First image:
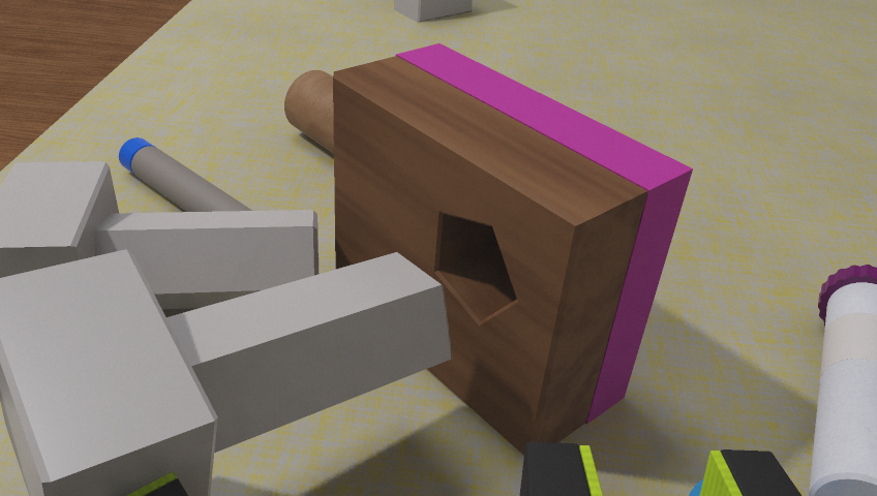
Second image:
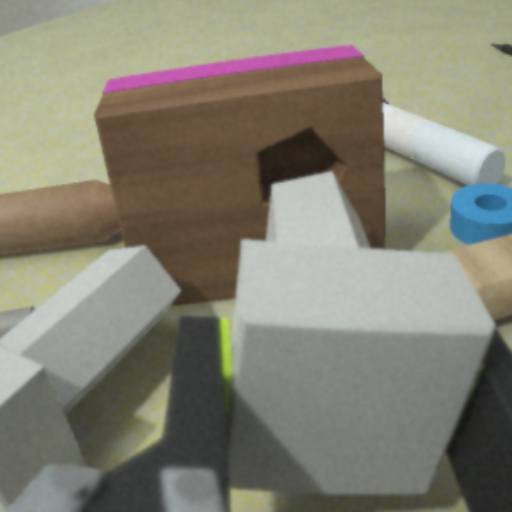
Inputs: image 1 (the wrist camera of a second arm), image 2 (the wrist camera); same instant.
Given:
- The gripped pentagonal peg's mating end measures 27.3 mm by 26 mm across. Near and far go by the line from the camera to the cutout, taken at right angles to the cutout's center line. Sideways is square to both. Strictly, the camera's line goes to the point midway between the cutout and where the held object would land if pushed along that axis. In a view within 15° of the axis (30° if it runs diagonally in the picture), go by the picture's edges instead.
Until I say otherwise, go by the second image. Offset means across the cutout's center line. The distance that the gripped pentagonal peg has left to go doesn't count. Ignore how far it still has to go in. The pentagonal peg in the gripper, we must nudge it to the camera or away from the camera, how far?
To the camera, 5.5 mm.
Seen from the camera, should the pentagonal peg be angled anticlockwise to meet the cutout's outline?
Yes
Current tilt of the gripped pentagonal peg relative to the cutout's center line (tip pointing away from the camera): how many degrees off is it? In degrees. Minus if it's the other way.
6
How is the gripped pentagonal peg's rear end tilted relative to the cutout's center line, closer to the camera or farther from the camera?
closer
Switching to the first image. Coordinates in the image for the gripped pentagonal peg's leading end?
(420, 311)
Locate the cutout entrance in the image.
(471, 267)
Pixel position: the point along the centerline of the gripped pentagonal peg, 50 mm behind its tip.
(207, 384)
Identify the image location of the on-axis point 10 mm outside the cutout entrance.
(438, 283)
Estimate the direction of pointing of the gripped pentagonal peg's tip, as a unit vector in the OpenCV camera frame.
[0.80, -0.23, 0.55]
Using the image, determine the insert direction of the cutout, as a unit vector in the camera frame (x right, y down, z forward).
[0.76, -0.34, 0.56]
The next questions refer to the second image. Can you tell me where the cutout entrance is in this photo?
(299, 173)
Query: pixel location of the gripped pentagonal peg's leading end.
(309, 213)
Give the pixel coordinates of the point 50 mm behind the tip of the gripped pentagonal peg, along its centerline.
(329, 314)
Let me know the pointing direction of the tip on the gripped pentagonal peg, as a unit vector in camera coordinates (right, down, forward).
[0.10, -0.35, 0.93]
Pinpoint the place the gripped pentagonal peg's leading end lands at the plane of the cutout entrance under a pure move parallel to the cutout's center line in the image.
(301, 189)
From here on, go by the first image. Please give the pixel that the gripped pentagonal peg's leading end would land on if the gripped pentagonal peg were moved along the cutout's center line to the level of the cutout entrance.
(469, 286)
